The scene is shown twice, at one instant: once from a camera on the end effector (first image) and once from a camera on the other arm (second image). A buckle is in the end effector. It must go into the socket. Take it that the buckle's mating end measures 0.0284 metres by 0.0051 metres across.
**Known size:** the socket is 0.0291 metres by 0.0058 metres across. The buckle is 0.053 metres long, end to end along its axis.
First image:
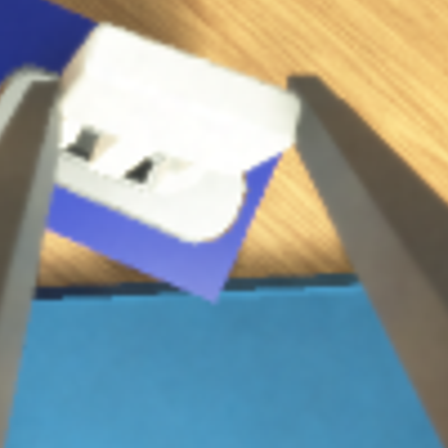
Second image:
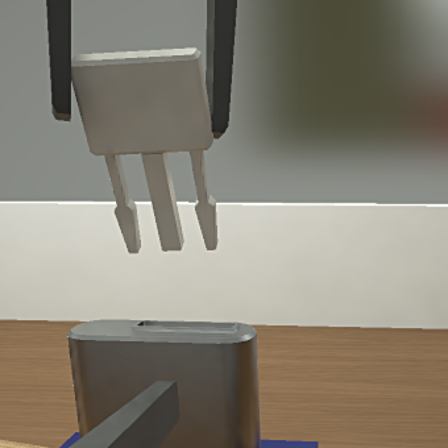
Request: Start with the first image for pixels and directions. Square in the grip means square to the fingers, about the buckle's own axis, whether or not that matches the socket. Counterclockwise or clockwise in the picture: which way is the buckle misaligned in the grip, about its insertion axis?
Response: clockwise
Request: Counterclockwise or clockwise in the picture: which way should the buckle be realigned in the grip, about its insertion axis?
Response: counterclockwise
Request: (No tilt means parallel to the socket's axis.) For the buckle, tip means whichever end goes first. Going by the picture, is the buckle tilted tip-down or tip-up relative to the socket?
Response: tip-down
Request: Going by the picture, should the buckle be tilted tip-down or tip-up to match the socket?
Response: tip-up
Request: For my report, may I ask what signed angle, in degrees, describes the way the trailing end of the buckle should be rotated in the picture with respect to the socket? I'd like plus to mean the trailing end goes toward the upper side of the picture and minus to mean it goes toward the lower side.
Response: -17°
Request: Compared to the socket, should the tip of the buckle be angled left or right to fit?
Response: Right.
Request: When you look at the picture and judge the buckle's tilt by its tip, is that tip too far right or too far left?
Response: The tip is too far left.
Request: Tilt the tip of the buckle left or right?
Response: Right
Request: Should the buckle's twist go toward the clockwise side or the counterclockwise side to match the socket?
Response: clockwise
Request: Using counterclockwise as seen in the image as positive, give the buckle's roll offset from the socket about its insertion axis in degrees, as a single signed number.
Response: 5
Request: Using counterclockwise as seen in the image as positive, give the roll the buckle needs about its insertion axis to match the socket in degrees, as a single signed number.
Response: -5
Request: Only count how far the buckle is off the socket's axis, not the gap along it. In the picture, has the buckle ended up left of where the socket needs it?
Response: No
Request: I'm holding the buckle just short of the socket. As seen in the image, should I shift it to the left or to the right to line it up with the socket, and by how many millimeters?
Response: To the left, 2 mm
